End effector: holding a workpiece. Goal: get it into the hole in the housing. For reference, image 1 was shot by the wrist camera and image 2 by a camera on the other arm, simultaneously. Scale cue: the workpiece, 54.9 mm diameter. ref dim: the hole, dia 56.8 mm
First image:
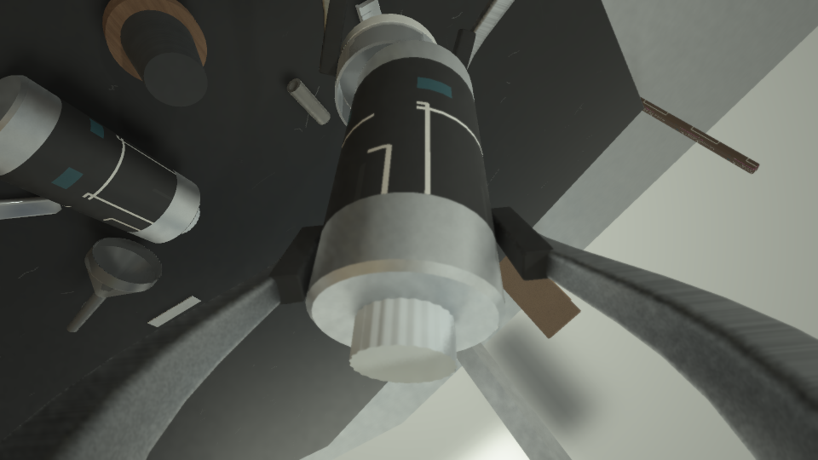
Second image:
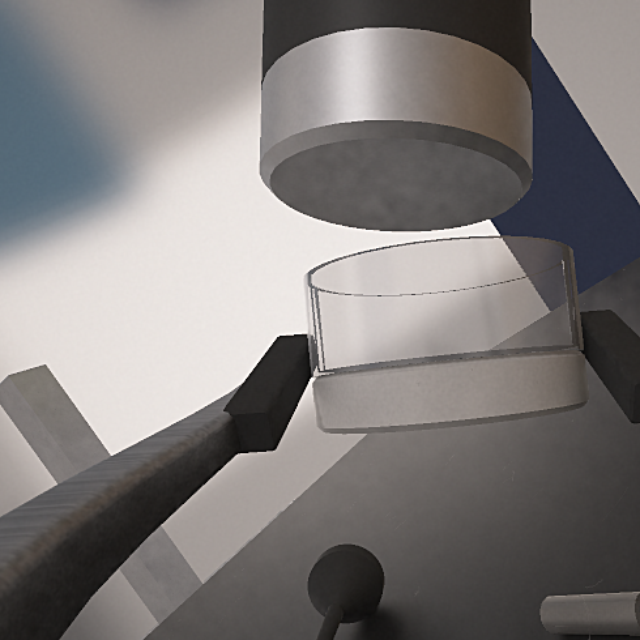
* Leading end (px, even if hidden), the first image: [413, 98]
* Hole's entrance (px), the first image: [392, 99]
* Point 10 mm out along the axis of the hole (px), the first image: [393, 110]
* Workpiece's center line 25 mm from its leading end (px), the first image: [412, 129]
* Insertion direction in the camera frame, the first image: [-0.07, -0.77, 0.64]
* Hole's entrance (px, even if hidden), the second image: [437, 272]
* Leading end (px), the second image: [397, 195]
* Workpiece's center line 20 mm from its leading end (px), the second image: [398, 101]
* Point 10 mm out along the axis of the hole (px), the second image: [433, 228]
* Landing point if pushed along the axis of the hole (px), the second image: [404, 265]
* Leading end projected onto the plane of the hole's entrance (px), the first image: [411, 82]
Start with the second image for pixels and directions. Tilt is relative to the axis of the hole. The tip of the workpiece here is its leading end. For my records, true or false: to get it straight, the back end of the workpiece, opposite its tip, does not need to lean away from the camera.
True
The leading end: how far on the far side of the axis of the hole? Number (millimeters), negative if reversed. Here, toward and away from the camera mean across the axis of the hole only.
-11
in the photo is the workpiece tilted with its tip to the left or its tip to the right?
left
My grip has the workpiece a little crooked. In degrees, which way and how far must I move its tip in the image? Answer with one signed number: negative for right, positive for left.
-6°
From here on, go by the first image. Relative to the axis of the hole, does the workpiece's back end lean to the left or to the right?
Left
